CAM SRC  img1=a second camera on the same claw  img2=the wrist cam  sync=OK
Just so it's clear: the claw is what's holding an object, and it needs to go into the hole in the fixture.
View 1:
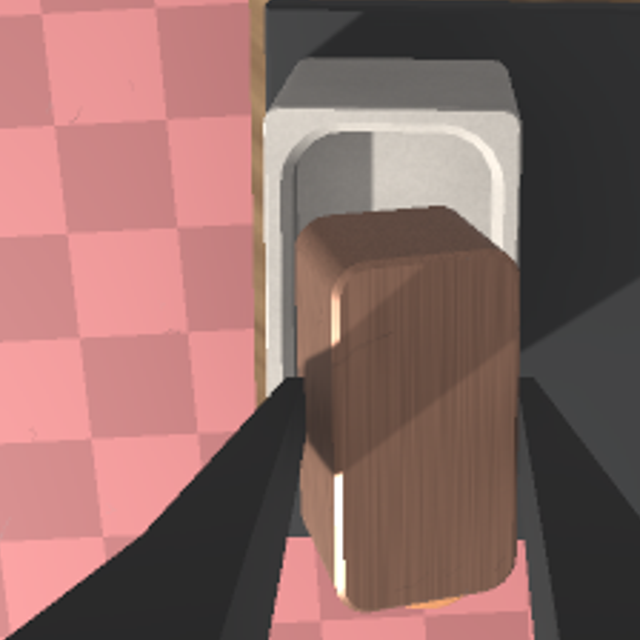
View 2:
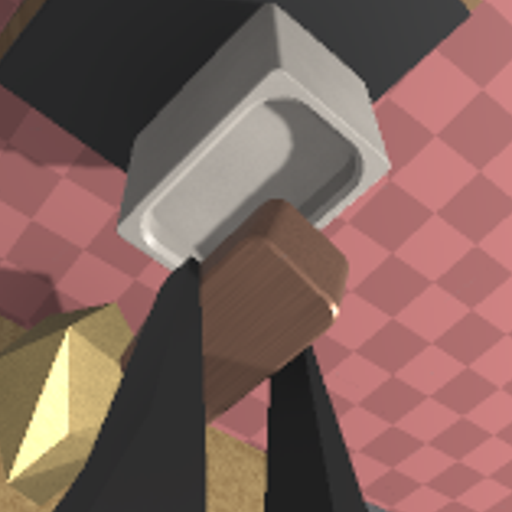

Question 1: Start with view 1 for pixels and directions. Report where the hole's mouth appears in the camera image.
(391, 298)
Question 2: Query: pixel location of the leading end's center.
(382, 370)
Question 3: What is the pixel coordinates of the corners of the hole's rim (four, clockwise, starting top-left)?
(290, 132), (494, 135), (487, 454), (293, 452)
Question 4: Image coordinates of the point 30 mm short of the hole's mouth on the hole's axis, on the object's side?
(383, 373)
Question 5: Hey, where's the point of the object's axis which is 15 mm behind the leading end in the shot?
(416, 417)
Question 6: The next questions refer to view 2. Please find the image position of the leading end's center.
(245, 293)
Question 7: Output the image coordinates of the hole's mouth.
(249, 199)
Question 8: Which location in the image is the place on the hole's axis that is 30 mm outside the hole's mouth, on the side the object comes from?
(251, 277)
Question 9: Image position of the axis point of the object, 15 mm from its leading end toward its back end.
(228, 328)
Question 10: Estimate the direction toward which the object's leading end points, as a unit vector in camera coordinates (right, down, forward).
[0.23, -0.42, 0.88]
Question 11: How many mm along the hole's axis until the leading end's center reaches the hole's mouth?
33.6 mm
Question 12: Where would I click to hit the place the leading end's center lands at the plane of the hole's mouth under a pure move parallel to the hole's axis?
(244, 203)
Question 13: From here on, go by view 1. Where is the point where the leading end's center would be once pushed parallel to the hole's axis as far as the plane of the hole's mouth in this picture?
(391, 286)
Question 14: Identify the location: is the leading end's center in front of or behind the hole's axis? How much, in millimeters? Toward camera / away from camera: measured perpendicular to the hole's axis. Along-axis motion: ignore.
1.9 mm in front
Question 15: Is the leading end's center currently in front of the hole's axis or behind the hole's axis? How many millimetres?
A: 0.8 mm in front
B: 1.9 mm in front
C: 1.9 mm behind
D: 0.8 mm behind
B
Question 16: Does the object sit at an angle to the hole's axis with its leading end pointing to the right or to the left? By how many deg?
17.9° left
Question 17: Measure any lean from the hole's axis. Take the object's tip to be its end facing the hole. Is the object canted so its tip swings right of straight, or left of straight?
Left
